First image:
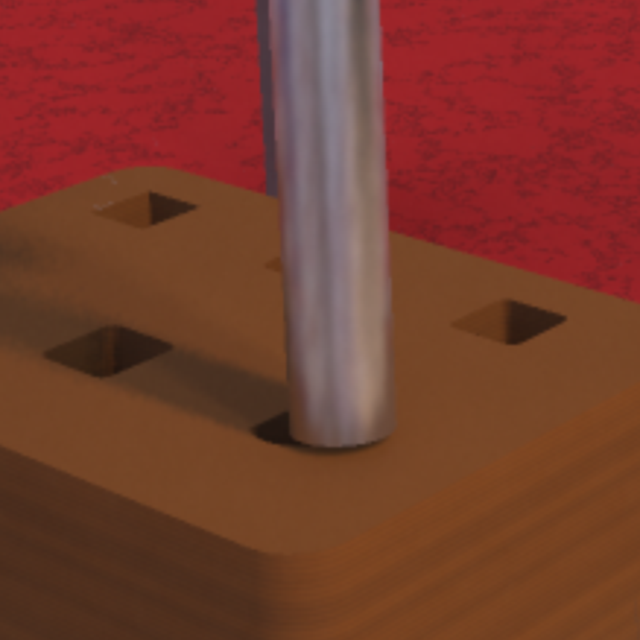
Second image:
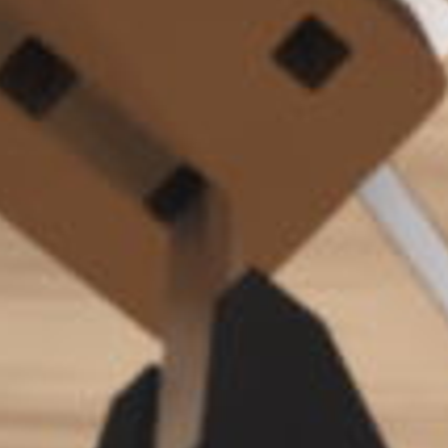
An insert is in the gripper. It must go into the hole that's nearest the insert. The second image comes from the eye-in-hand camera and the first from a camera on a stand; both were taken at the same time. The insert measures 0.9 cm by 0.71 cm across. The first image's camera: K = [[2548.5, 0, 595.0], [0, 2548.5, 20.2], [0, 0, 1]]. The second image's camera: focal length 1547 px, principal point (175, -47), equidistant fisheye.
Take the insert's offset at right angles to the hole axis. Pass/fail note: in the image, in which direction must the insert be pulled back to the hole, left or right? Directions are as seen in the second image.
Left
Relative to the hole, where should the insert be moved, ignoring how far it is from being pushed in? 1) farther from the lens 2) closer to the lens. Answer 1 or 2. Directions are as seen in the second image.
2
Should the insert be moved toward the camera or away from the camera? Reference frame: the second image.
toward the camera
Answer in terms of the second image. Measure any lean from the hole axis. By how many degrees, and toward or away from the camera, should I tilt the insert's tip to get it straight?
6.3 degrees, toward the camera.
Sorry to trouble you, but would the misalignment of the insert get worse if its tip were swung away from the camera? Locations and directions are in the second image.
Yes
